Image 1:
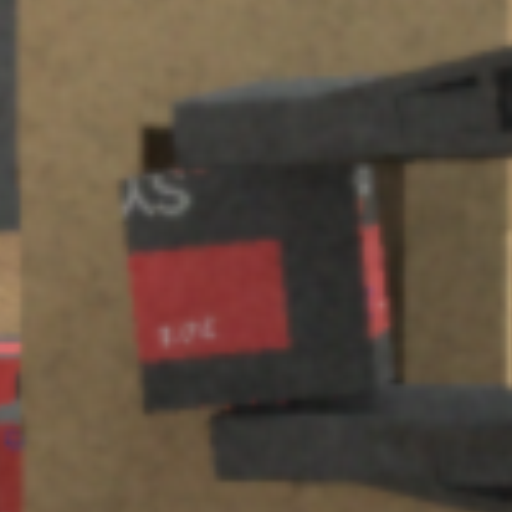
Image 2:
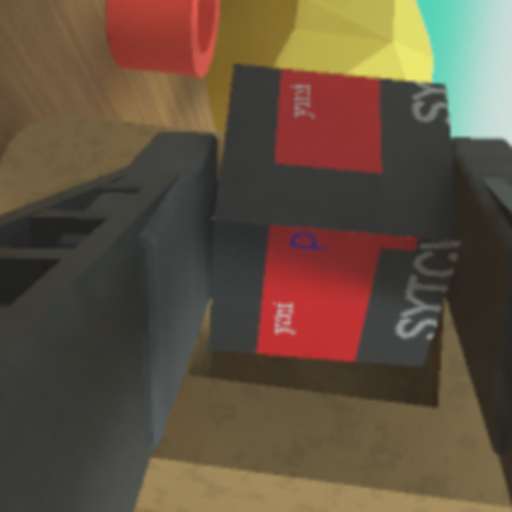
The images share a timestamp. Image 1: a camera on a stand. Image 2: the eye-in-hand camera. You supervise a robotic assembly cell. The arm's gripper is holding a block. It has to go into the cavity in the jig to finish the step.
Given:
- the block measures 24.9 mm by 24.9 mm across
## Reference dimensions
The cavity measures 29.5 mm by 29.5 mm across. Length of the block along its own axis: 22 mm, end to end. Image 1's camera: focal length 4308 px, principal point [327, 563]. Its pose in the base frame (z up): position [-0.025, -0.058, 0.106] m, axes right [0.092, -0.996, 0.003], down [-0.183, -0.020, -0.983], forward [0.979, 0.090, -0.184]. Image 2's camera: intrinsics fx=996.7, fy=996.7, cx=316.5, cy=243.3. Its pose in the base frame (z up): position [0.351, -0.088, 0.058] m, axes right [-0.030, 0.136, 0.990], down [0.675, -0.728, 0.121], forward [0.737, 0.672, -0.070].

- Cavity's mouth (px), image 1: [272, 260]
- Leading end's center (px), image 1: [269, 276]
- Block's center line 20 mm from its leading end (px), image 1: [250, 284]
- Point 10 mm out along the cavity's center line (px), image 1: [262, 270]
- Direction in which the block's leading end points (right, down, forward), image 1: [0.09, -0.11, 0.99]
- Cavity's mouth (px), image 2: [328, 295]
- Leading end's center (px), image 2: [318, 275]
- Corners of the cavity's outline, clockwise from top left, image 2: [236, 200], [450, 226], [438, 408], [188, 375]
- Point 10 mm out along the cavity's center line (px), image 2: [331, 242]
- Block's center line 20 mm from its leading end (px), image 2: [337, 159]
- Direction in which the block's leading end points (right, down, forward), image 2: [-0.10, 0.66, 0.74]
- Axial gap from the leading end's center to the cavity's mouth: 3.7 mm
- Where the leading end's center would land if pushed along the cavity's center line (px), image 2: [317, 295]
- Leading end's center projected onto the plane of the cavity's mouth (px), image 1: [273, 272]
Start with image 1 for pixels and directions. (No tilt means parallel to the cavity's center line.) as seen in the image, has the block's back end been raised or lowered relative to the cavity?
it's been raised.
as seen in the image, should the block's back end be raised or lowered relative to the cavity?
it should be lowered.
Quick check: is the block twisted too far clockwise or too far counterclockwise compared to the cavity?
counterclockwise
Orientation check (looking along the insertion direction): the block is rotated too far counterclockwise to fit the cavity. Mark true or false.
True
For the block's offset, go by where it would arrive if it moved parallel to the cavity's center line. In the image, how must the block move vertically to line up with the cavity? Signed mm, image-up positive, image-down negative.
+1.3 mm
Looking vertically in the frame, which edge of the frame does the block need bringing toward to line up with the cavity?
The top edge
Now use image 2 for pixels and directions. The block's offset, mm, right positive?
-1.3 mm
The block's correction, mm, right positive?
1.3 mm
